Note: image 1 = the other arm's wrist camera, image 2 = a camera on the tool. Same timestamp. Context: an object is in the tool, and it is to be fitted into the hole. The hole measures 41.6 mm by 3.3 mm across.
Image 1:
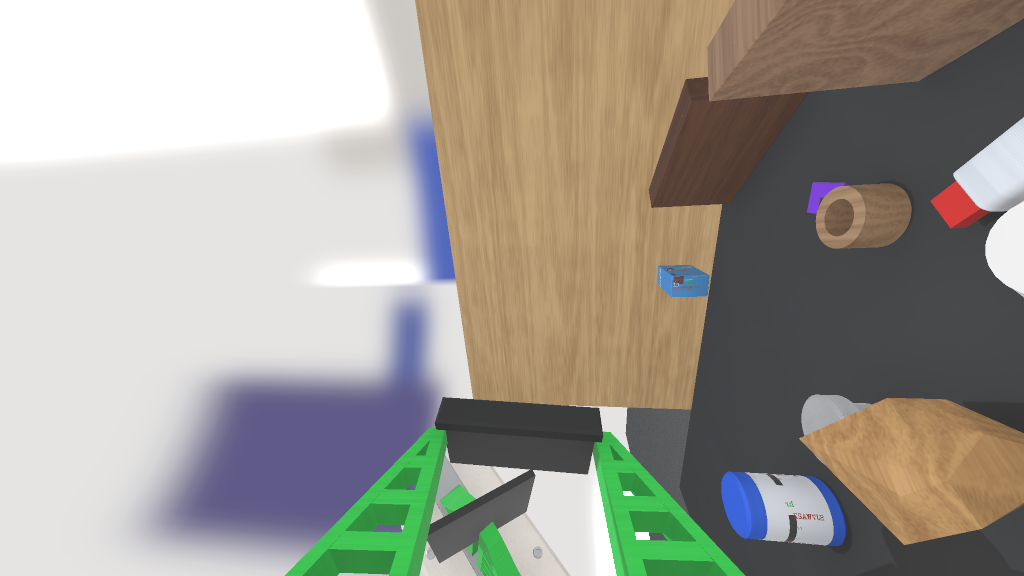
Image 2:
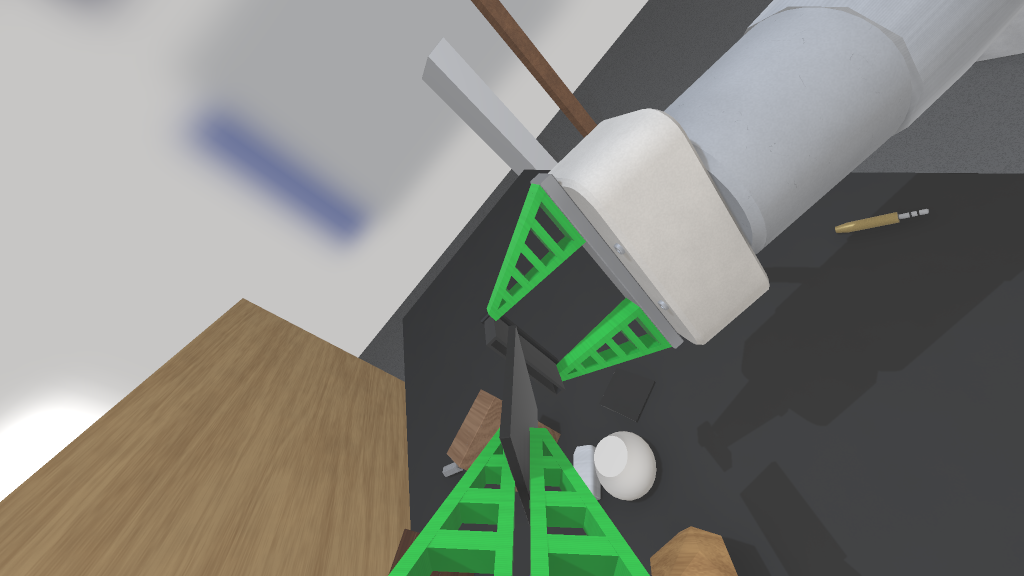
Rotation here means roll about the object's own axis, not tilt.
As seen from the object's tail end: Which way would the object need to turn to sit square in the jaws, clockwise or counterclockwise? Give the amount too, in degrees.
Clockwise, 12 degrees

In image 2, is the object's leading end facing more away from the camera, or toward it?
Away

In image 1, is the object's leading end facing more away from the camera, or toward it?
Toward

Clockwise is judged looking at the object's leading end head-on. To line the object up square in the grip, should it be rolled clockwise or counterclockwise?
Counterclockwise

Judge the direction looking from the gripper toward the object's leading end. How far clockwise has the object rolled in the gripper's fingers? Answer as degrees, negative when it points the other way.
-12
